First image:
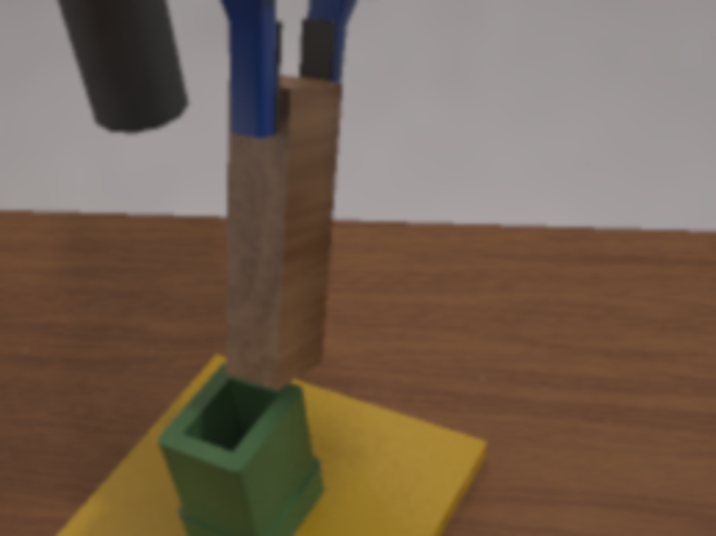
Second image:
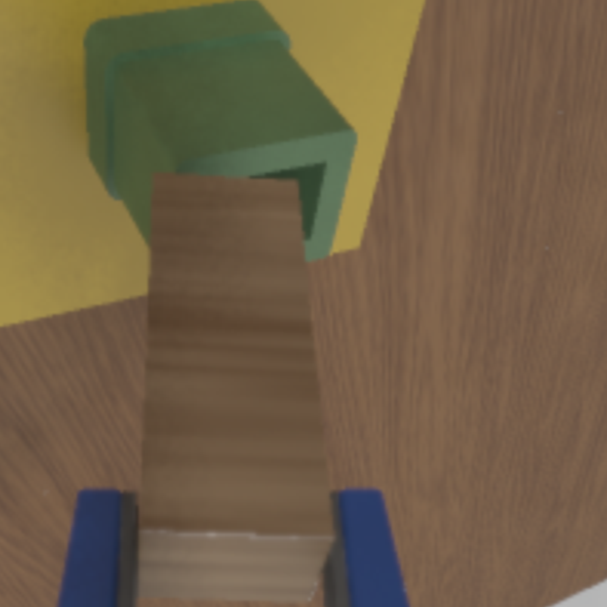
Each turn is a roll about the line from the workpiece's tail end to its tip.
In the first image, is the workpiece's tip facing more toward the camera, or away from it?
Away
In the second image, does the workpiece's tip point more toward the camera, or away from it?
Away
